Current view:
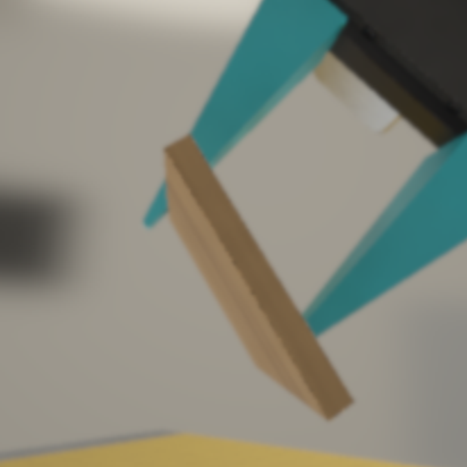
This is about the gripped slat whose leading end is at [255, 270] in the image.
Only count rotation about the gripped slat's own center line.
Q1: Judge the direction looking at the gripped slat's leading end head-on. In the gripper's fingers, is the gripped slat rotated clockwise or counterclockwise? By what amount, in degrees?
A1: clockwise, 15 degrees
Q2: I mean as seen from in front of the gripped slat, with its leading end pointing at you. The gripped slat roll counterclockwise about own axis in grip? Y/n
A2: no
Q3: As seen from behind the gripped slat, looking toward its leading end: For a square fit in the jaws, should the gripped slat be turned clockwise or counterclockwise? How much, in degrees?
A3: clockwise, 15 degrees
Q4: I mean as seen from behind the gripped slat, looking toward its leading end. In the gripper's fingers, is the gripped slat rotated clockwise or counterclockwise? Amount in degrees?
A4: counterclockwise, 15 degrees
